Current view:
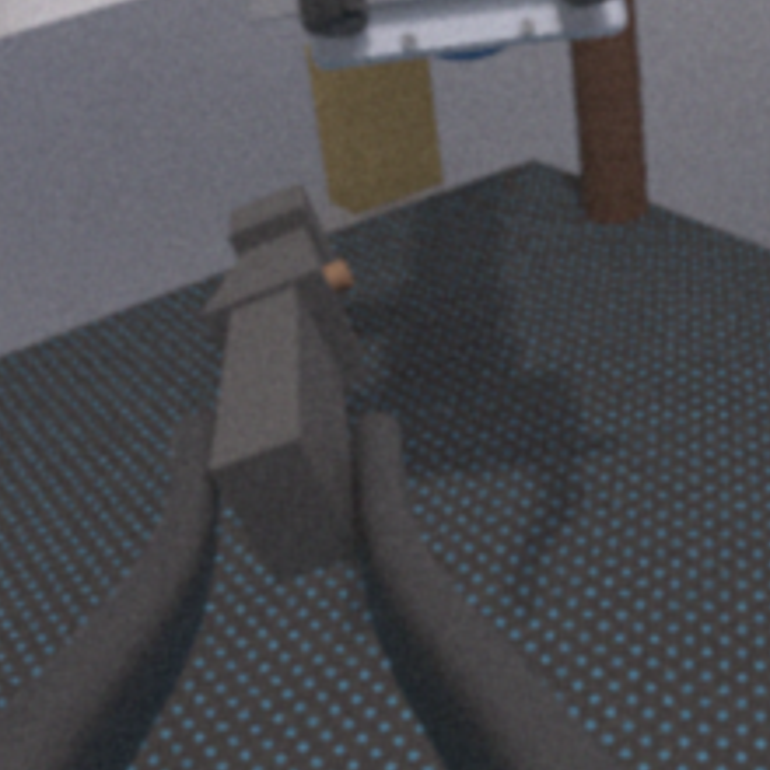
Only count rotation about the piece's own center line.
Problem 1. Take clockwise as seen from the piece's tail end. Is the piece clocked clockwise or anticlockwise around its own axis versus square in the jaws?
Anticlockwise
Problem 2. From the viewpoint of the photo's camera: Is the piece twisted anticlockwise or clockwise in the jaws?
Anticlockwise
